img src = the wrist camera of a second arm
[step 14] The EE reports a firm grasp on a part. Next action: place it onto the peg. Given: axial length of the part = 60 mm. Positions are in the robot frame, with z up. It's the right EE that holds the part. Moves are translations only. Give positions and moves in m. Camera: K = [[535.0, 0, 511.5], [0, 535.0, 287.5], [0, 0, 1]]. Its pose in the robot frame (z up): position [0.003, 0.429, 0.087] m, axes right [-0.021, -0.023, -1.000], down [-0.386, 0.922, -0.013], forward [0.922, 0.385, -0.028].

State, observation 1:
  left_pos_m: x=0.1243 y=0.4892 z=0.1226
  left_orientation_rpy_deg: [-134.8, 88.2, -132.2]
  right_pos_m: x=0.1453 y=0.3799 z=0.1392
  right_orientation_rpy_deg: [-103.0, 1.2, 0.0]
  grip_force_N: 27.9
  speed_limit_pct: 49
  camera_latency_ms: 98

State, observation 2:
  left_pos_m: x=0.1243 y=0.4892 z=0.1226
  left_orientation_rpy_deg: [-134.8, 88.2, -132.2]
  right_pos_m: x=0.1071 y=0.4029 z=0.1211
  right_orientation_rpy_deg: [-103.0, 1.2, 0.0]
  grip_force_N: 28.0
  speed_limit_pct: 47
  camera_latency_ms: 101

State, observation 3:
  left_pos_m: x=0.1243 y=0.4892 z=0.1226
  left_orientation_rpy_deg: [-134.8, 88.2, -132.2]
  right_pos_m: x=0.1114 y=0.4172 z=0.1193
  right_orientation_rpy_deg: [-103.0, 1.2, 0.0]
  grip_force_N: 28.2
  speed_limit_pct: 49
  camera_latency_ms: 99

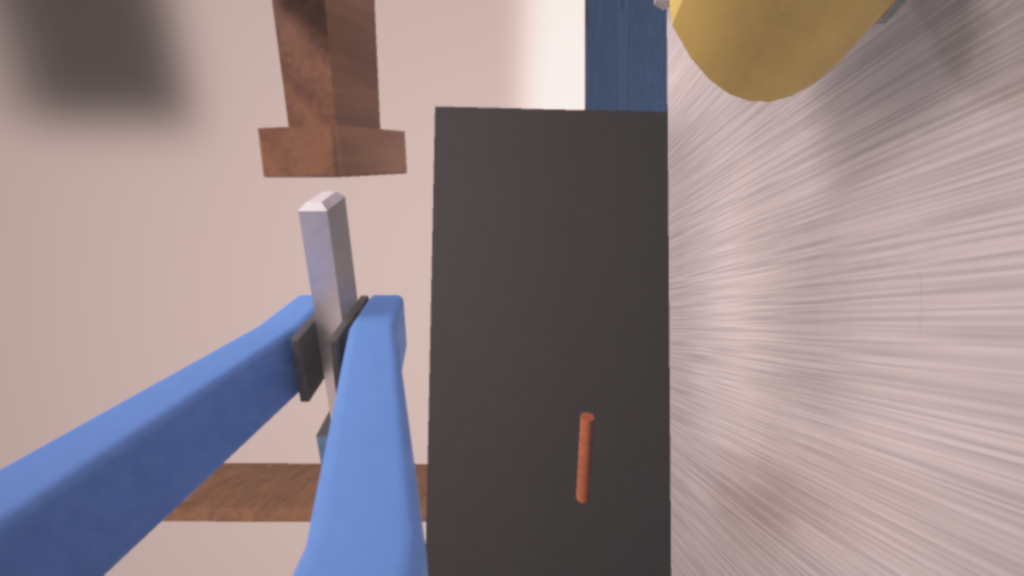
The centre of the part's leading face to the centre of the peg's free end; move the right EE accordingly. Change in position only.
x=0.0116 y=0.0068 z=0.0078
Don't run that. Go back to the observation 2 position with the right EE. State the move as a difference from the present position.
x=-0.0043 y=-0.0143 z=0.0018
